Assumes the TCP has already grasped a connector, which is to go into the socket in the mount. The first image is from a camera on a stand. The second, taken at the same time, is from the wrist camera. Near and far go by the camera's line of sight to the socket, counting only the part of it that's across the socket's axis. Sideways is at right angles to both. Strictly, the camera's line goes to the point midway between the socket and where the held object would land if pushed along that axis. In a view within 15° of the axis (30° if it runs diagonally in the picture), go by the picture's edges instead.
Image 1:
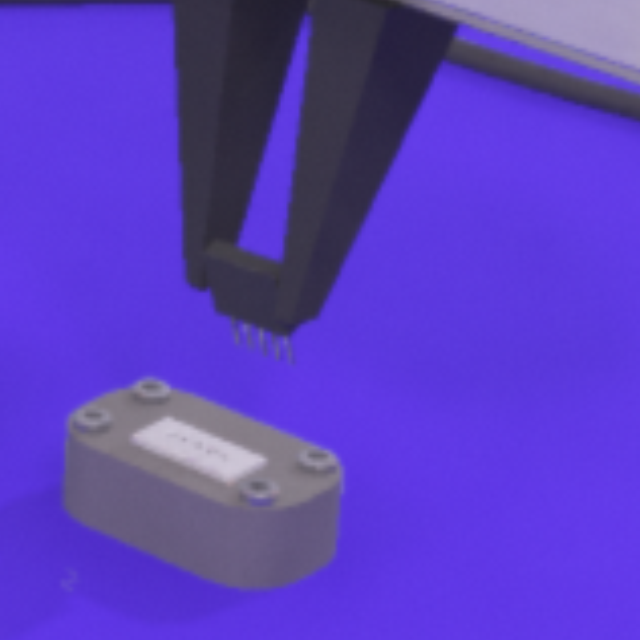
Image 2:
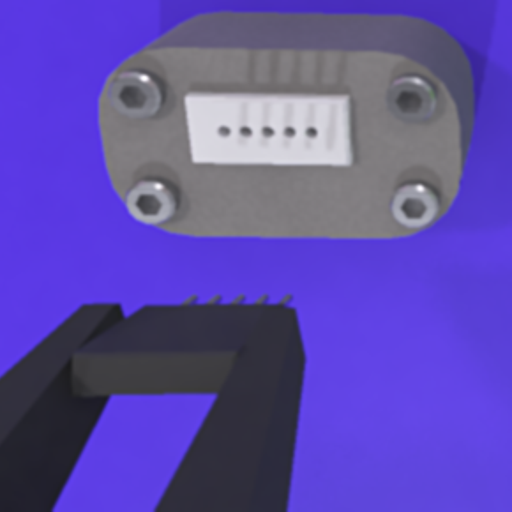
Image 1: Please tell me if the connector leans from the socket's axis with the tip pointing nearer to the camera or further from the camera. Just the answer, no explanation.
further

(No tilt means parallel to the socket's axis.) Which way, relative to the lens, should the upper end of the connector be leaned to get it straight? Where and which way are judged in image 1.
Away from the lens

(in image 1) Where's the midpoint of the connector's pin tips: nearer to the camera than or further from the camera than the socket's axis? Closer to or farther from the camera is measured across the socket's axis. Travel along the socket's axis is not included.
further

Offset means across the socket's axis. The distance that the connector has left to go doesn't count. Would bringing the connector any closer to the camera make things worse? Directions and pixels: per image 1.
No

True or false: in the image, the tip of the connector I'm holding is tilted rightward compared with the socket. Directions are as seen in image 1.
True

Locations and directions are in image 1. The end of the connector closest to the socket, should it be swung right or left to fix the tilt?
It should be swung left.
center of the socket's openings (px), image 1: (198, 445)
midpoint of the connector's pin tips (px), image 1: (265, 353)
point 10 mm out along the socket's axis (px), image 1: (202, 385)
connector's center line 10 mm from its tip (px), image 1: (254, 303)
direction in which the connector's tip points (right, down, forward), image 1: [0.25, 0.76, 0.60]
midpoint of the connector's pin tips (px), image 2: (241, 298)
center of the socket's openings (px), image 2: (267, 132)
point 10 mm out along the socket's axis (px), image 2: (231, 177)
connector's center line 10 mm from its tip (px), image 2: (200, 333)
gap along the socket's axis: 10.3 mm
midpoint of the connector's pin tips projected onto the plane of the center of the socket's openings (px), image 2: (276, 242)
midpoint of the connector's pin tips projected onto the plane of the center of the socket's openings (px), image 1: (261, 414)

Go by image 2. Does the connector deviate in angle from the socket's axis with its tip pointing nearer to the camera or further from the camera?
further

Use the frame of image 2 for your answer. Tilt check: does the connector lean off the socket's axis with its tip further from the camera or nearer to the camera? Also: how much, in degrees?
17.5° further
